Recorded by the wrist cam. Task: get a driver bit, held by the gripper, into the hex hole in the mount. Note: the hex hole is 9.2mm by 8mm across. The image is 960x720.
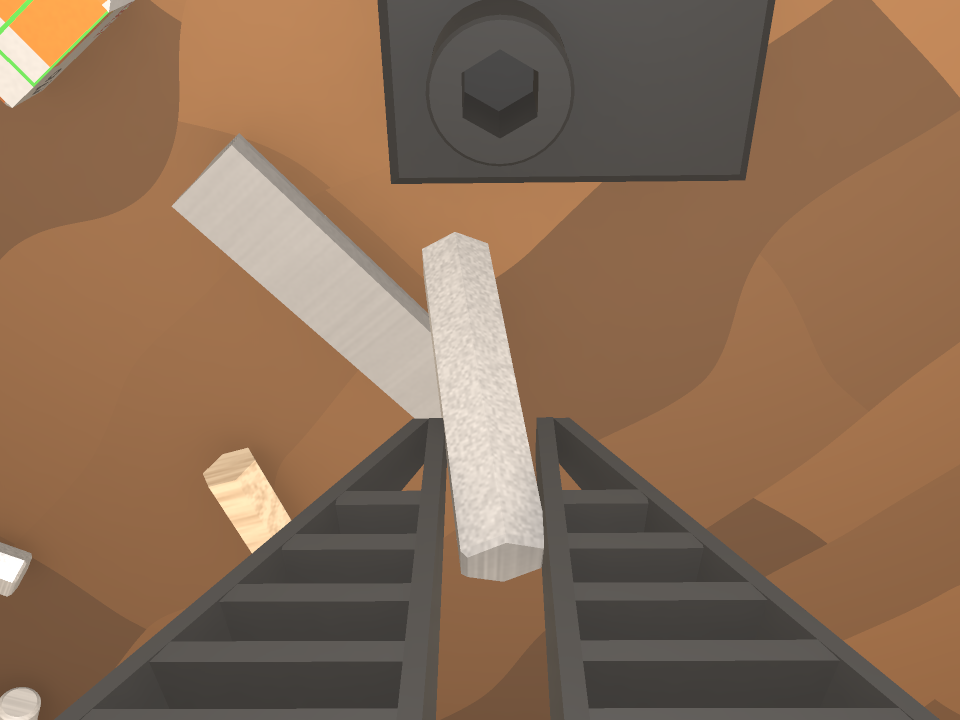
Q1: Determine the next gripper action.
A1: Tilt the driver bit's tail end 8 degrees left and 18 degrees toward the camera, pivoting on its tip. Move the driver bit 4 mm right and 18 mm toward the camera. Then push it straight in.

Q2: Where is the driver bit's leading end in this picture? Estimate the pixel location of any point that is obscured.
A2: [454, 257]

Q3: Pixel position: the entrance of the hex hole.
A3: [500, 95]

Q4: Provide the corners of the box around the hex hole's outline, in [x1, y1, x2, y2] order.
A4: [461, 52, 538, 136]

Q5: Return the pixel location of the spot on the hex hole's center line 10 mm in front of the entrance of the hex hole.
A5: [501, 123]

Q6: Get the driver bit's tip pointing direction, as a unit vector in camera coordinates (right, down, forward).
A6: [-0.13, -0.76, 0.63]

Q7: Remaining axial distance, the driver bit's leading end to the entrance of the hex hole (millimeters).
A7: Hard to tell when looking along the axis: roughly 0 to 7 mm. A side view would help.

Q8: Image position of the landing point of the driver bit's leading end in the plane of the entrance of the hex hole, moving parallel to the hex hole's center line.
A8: [455, 252]
